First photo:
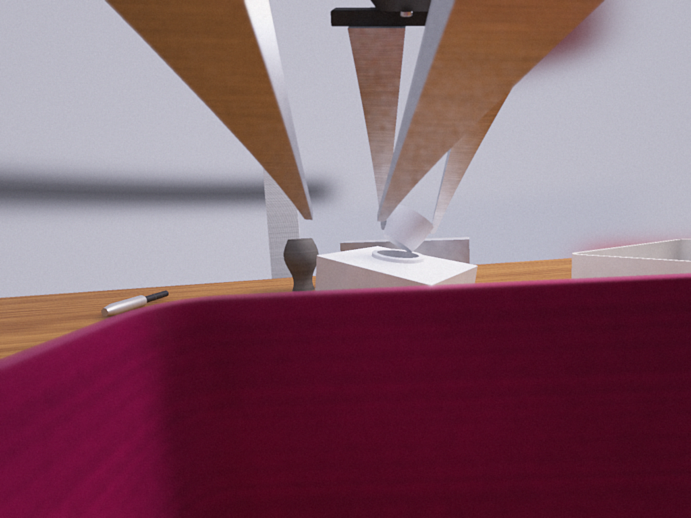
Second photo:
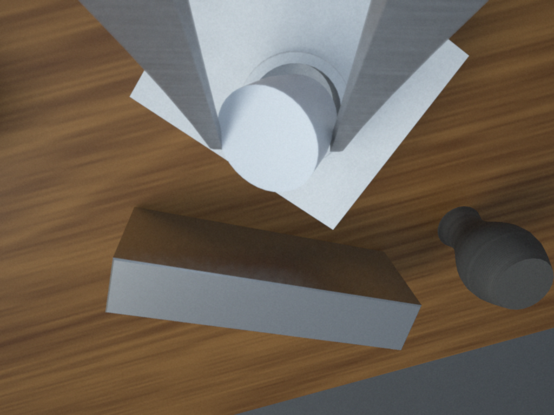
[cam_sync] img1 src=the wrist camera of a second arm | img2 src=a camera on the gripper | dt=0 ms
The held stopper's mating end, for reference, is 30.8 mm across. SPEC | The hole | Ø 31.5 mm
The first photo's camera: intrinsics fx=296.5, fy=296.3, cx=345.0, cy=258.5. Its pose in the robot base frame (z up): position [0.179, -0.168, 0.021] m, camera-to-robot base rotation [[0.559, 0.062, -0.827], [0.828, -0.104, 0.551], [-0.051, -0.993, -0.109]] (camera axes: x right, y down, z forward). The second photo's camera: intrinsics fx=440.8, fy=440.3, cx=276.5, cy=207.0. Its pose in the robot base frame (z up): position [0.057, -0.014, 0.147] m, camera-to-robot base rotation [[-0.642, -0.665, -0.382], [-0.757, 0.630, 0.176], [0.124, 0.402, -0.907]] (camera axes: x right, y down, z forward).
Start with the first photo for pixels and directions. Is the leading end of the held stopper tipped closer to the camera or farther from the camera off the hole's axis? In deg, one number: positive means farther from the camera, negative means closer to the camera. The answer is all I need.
-17
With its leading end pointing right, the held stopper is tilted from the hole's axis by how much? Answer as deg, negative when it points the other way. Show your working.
Leading end at (397, 243)
20 mm back along its center line: (411, 220)
If it were straight, that would be at (399, 216)
The difference has a component of 12.2 px right
At about 1.38 px/mm, that's 12.2 / 1.38 = 8.8 mm
Its tail end leans asin(8.8 / 20) = 26° that way, so its leading end points left
=> -26
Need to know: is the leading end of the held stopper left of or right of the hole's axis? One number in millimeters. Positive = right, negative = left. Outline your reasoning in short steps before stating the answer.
Leading end at (397, 243), hole at (397, 253)
Gap along the axis ≈ 7.8 mm
Pushed straight in, it lands at (396, 253)
Its miss has a component of 1.9 px left
Scale that way ≈ 1.36 px/mm
Offset = 1.9 / 1.36 = 1.4 mm
=> -1.4
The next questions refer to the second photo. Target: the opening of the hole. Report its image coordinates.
(294, 111)
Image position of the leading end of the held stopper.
(299, 113)
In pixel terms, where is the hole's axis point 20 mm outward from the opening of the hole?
(297, 119)
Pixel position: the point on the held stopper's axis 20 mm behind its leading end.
(270, 137)
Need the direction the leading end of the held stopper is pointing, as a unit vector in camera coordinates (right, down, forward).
[0.46, -0.50, 0.73]
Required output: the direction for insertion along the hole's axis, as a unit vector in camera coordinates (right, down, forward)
[0.00, -0.32, 0.95]
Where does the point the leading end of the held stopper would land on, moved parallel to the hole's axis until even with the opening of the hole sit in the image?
(298, 110)
